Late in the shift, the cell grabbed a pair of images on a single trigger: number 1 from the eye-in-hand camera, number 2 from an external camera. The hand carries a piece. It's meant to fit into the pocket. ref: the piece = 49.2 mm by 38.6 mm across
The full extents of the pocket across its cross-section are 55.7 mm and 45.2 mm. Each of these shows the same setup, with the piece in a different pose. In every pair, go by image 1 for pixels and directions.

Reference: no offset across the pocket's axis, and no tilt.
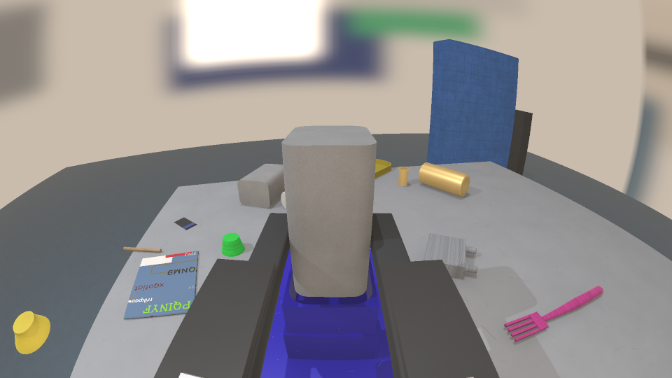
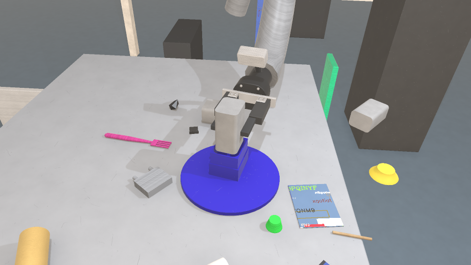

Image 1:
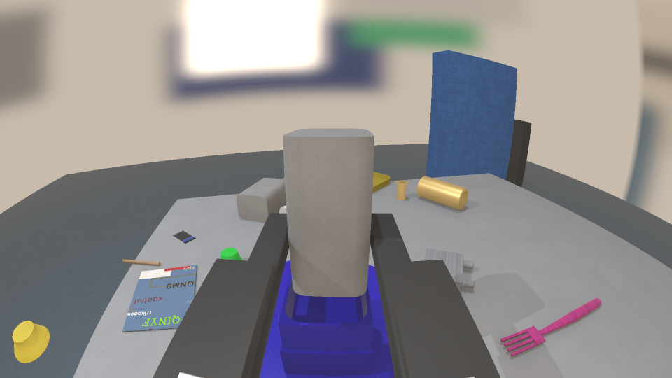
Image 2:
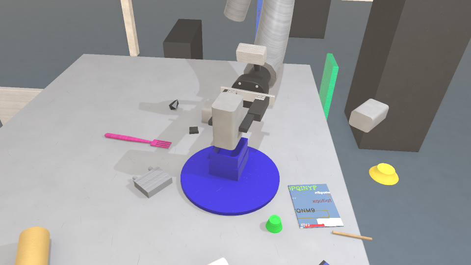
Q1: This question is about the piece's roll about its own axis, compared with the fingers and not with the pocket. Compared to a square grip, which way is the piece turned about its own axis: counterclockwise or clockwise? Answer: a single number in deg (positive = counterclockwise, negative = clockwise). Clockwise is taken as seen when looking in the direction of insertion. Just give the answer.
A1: -2
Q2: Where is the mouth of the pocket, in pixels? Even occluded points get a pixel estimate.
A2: [327, 288]
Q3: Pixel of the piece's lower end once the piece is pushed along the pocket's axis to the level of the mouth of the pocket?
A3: [331, 287]

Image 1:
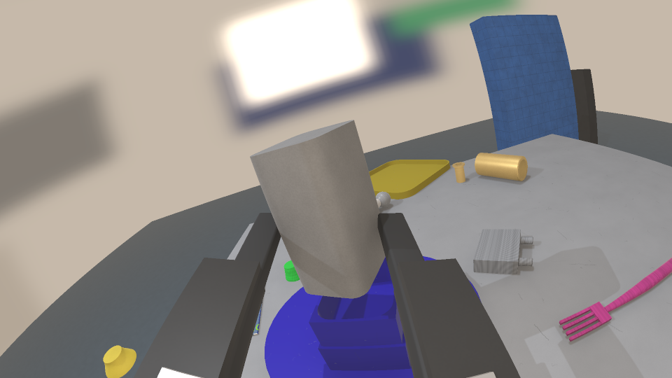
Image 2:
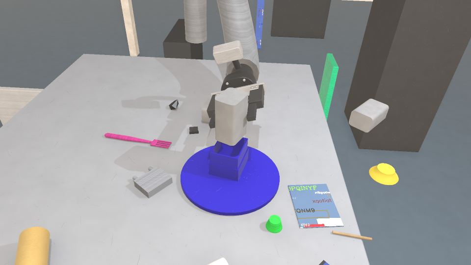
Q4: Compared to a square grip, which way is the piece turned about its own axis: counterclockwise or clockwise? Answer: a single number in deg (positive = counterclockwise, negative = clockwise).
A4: -26
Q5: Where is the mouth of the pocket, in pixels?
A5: [358, 286]
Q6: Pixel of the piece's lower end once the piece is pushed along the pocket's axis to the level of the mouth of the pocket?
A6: [356, 290]

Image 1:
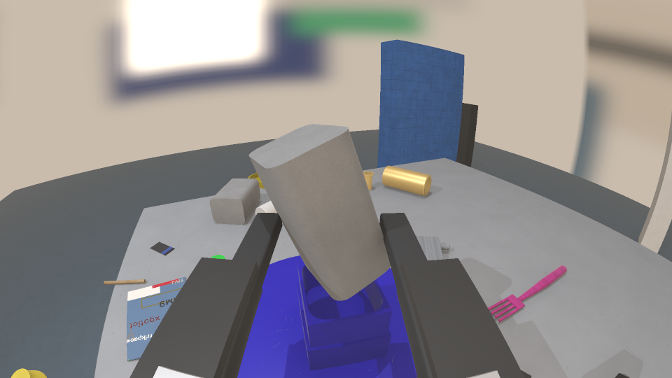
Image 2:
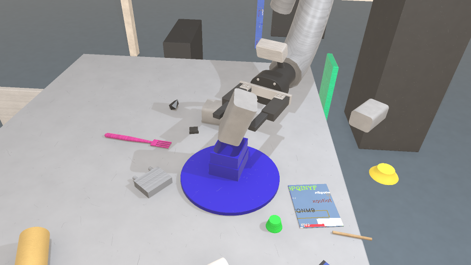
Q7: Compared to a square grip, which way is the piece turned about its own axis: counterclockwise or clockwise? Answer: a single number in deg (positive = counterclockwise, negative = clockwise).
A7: +30
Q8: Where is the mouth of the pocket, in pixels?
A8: [339, 284]
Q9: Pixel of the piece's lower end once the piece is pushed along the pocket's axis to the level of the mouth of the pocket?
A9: [344, 288]

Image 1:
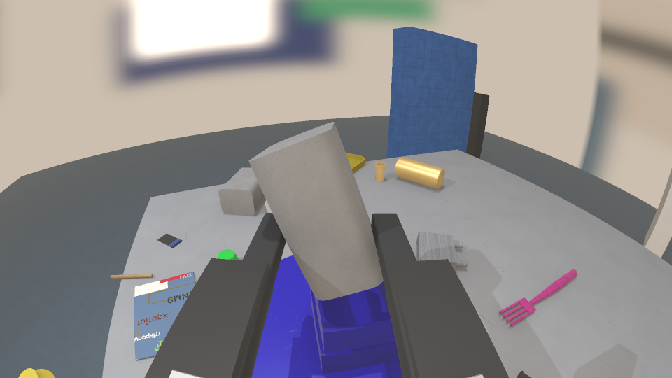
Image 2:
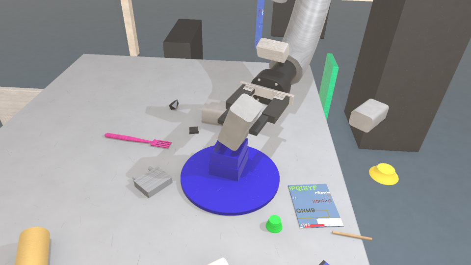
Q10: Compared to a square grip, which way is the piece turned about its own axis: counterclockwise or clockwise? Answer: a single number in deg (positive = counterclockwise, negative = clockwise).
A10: -1
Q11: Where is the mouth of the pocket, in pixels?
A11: [355, 288]
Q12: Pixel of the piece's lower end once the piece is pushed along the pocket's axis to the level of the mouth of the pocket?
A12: [347, 289]
